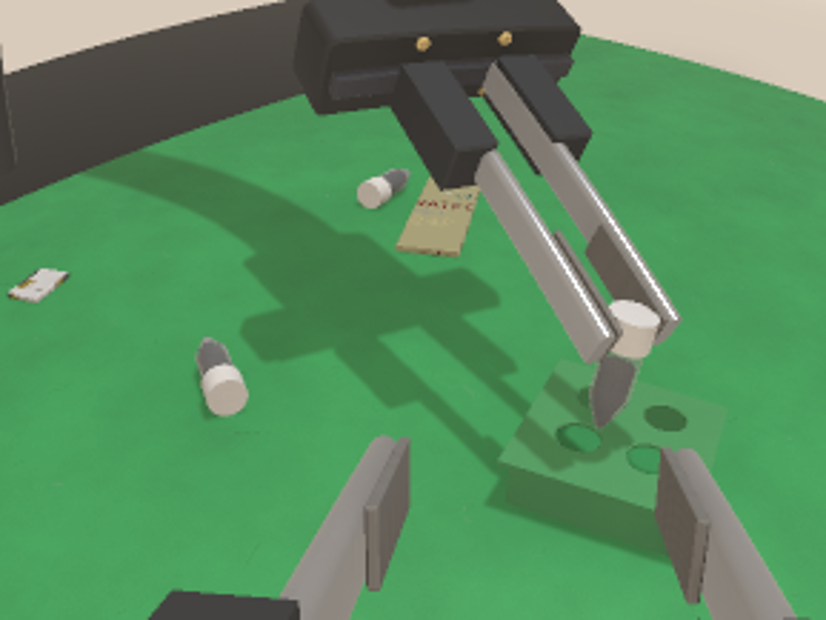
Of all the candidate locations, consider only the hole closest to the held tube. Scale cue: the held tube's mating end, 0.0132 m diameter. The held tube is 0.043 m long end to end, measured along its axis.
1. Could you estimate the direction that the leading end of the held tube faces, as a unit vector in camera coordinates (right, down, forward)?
[-0.17, 0.76, 0.63]
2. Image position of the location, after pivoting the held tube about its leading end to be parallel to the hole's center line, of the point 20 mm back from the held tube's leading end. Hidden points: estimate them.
(609, 376)
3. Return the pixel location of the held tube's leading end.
(599, 426)
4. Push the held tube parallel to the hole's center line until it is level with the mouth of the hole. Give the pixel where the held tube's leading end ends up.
(595, 445)
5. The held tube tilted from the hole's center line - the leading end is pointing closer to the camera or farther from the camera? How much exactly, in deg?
3° closer
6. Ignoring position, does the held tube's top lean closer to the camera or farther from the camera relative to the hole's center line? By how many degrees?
3° farther
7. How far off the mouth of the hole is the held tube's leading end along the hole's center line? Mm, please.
8 mm
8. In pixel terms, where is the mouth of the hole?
(578, 436)
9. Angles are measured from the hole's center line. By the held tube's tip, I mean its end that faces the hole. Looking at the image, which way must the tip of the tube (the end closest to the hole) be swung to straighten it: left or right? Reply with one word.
right
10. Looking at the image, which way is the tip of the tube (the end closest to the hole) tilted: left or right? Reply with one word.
left
